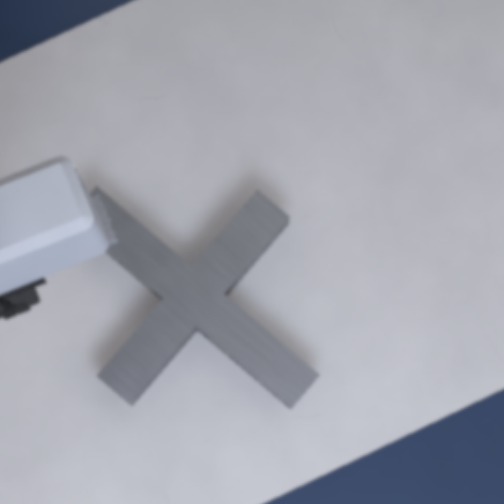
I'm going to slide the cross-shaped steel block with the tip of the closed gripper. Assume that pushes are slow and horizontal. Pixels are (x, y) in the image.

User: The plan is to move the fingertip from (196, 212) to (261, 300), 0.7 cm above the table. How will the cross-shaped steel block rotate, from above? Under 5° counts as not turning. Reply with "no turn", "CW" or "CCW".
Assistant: CW
